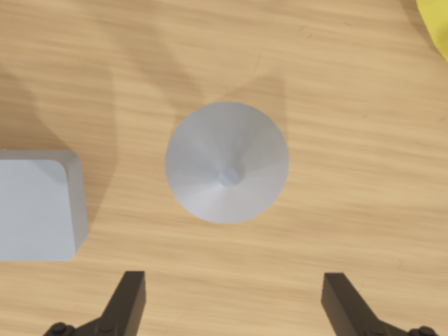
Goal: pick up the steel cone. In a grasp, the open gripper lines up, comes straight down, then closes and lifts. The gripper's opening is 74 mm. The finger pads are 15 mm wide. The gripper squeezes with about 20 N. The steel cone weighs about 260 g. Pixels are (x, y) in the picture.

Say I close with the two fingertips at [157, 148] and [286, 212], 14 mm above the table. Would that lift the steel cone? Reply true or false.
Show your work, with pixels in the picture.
Way in: clear.
The fingers overlap it by 10 mm from their tips.
They meet a corner or a slope.
That's too steep for friction to hold.
Answer: false
